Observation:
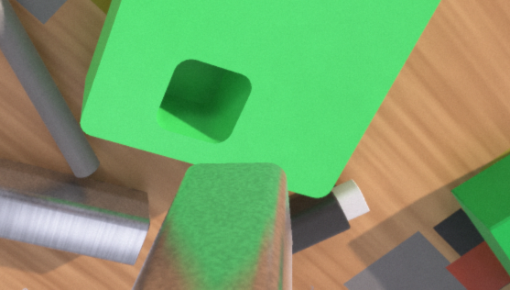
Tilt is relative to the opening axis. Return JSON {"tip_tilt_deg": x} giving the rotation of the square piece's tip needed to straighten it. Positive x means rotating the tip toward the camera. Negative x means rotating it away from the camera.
{"tip_tilt_deg": 15}
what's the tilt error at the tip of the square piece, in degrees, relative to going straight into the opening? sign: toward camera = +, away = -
-15°
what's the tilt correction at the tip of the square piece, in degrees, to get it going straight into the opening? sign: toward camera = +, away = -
+15°
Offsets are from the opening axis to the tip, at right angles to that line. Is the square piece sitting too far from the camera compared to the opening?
Yes
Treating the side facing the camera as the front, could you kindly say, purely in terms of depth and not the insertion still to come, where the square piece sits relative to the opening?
Behind it
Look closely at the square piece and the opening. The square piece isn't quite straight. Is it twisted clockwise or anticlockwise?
anticlockwise
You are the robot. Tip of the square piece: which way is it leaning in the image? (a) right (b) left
a
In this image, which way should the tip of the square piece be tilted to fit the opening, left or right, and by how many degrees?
Left, 15 degrees
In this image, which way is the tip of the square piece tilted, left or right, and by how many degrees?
Right, 15 degrees
